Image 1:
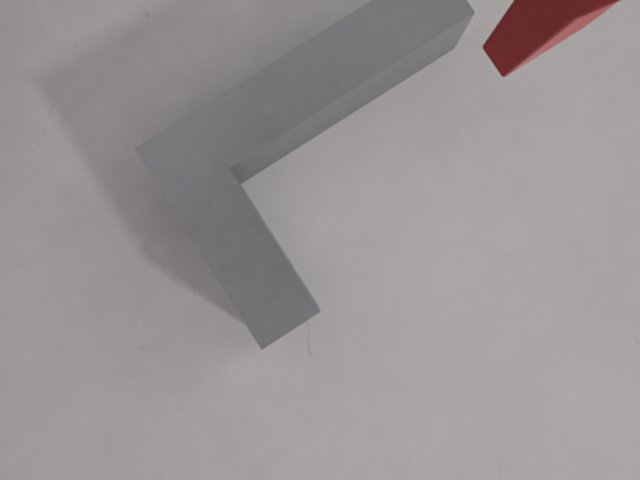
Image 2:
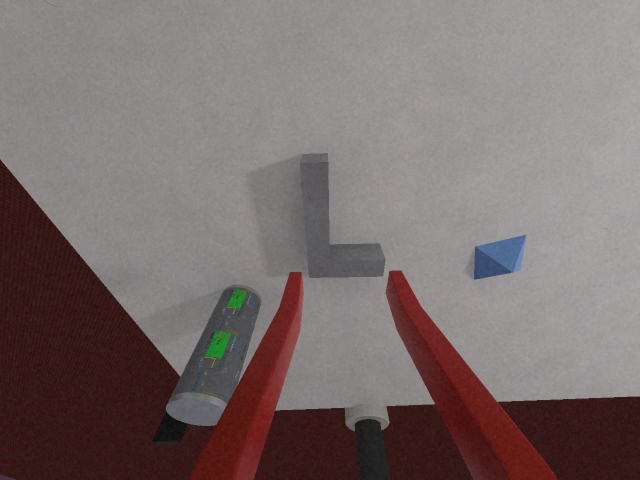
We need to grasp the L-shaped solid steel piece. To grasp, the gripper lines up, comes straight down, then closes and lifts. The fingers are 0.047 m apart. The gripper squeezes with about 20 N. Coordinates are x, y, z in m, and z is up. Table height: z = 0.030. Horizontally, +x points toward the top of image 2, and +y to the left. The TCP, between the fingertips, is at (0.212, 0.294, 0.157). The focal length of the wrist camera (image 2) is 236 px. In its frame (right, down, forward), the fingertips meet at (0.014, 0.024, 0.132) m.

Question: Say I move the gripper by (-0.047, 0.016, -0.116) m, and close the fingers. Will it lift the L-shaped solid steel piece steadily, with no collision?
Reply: Yes

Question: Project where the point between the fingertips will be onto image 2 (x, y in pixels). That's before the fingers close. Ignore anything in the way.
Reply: (319, 241)

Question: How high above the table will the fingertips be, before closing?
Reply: 0.011 m

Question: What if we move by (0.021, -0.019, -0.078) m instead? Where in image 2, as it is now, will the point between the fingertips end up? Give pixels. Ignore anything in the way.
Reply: (362, 195)

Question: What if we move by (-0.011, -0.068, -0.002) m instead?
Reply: (460, 296)
